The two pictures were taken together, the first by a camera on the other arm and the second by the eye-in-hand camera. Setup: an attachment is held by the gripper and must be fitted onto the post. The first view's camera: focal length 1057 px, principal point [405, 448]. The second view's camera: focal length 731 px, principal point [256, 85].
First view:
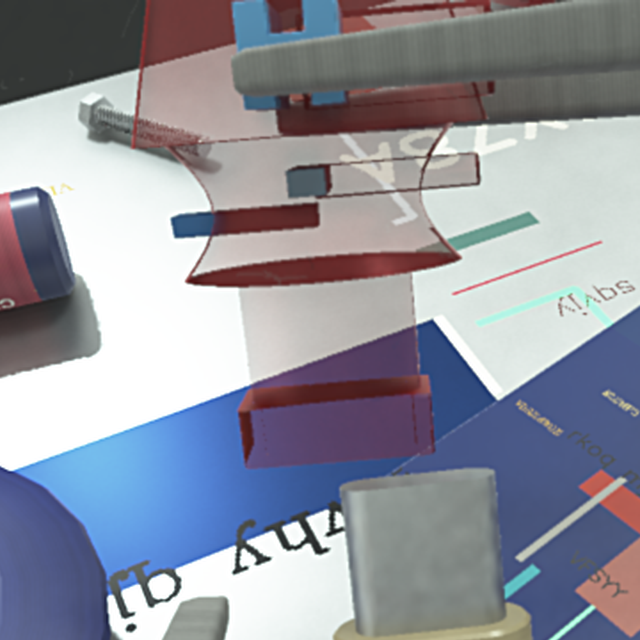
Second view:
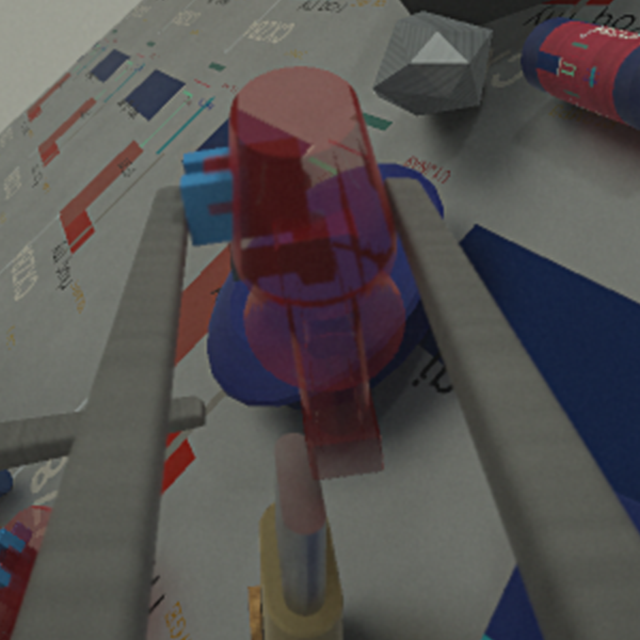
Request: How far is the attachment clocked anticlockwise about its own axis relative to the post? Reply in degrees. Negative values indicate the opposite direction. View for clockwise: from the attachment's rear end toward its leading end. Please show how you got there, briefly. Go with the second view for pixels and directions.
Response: Across its leading end, its midline runs from [304, 421] to [371, 412]
Matched to the post, that would run from [305, 423] to [371, 411]
So it's rolled about 3° clockwise
=> -3

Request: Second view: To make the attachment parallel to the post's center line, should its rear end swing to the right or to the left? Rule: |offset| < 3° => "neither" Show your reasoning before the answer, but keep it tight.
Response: Leading end at [338, 417]
50 mm back along its center line: [308, 209]
If it were straight, that would be at [342, 203]
The difference has a component of 34.6 px to the left
At about 5.61 px/mm, that's 34.6 / 5.61 = 6.2 mm
Its rear end leans asin(6.2 / 50) = 7° that way, so its leading end points to the right
=> Right

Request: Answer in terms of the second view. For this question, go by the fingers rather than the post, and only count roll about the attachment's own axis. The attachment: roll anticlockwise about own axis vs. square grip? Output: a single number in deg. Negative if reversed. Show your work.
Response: Across its leading end, its midline runs from [304, 421] to [371, 412]
Square in the fingers, that would run from [304, 421] to [371, 412]
So it's rolled about 0°
=> 0

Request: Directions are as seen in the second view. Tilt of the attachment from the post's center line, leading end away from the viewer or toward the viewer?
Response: Away

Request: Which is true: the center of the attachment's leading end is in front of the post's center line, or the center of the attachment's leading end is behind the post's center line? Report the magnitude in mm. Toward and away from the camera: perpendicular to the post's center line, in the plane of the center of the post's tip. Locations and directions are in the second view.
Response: Behind, 12.0 mm

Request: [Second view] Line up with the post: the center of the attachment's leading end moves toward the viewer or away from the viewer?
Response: Toward
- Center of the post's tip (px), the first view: [417, 479]
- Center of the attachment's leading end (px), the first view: [341, 448]
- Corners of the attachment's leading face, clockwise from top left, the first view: [255, 443], [432, 428], [435, 455], [244, 470]
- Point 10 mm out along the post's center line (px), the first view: [410, 411]
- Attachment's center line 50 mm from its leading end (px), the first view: [306, 104]
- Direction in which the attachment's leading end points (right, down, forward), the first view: [0.08, 0.95, 0.30]
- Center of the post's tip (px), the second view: [298, 480]
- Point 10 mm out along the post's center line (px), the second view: [298, 440]
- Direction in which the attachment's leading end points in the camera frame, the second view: [0.15, 0.91, 0.38]
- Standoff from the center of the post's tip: 3.9 mm
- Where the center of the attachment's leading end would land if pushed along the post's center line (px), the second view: [337, 431]
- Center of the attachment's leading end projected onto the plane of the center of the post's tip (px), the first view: [344, 474]
